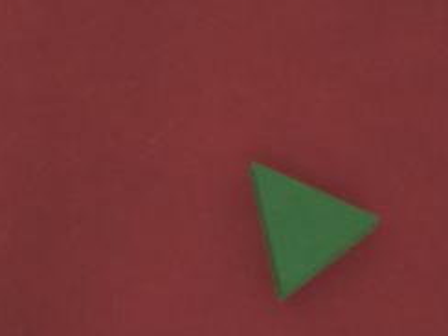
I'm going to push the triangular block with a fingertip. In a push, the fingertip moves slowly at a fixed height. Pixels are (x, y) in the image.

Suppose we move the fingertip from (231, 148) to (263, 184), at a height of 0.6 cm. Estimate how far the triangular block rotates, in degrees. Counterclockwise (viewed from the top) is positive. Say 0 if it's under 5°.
0
